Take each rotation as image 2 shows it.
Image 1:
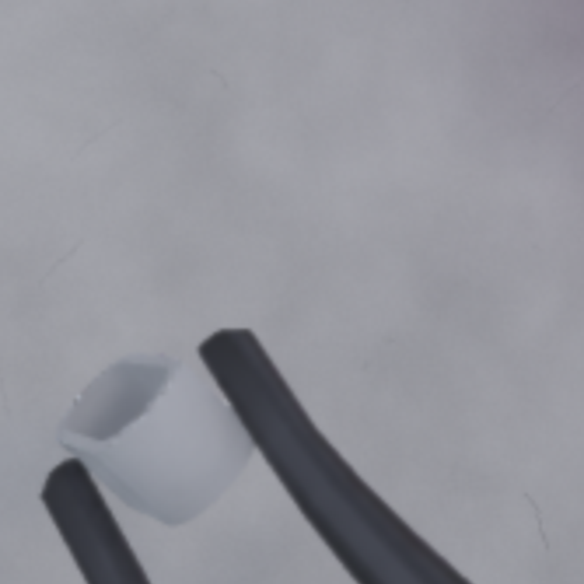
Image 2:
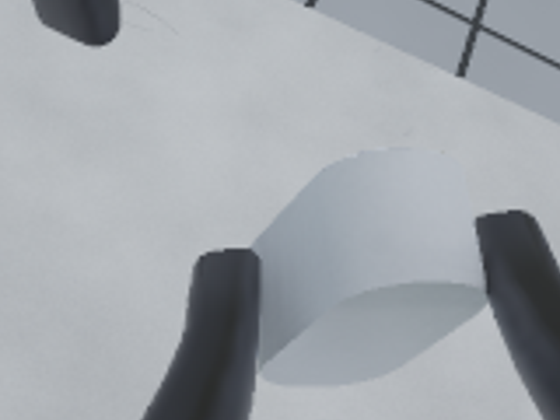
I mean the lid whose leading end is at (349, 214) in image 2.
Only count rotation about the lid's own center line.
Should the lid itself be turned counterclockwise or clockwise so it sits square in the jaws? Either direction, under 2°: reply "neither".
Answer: counterclockwise
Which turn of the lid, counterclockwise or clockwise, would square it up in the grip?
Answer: counterclockwise
